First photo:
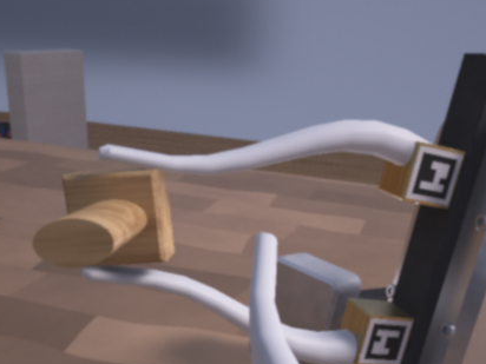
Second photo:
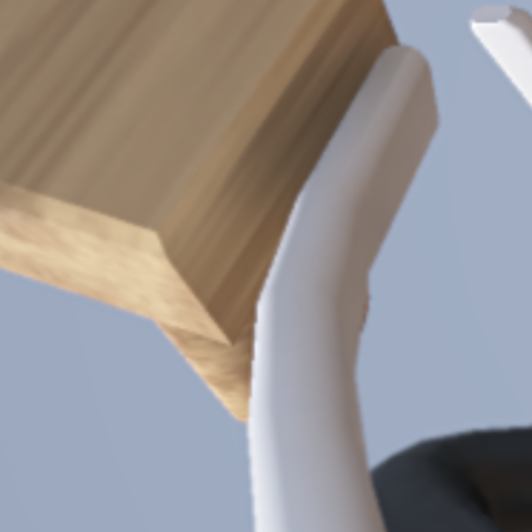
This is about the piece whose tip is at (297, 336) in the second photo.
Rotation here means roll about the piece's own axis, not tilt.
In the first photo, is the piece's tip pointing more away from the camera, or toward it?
toward
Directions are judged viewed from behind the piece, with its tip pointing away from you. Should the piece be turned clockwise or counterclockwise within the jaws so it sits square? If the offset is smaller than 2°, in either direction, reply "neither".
counterclockwise
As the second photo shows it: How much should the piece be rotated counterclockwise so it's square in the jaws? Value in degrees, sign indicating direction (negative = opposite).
16
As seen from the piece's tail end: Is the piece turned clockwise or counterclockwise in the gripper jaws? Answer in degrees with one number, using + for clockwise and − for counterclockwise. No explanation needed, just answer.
16
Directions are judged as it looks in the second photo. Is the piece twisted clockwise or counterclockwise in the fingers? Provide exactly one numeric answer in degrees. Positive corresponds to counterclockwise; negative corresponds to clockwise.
-16
